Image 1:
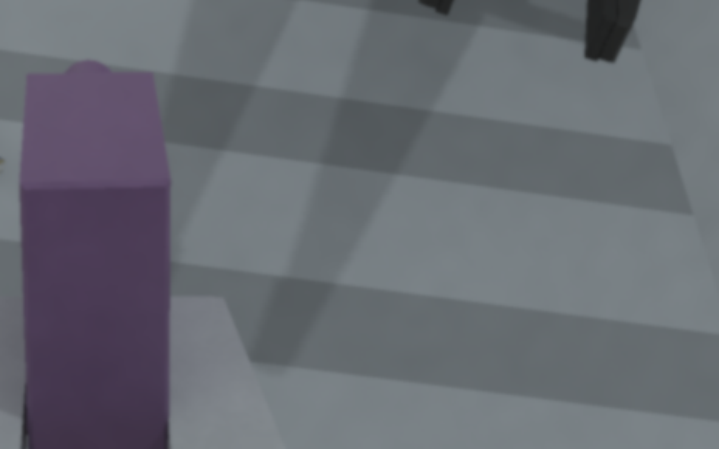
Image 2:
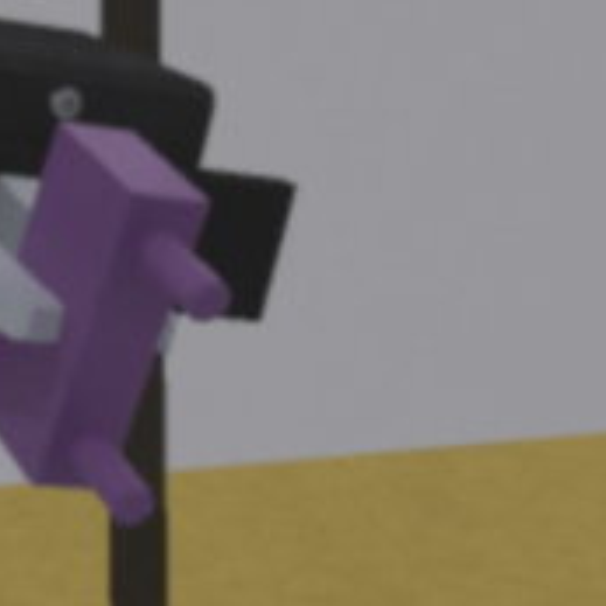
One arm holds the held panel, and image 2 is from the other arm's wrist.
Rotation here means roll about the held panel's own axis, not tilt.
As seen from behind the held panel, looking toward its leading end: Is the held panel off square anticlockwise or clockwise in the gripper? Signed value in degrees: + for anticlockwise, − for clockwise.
+1
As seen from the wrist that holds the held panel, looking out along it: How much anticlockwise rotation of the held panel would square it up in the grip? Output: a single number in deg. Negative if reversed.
-1
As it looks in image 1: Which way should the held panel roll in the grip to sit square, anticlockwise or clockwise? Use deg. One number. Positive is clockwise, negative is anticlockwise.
+1
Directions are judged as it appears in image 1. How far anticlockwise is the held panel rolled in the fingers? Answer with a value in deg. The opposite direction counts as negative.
+1
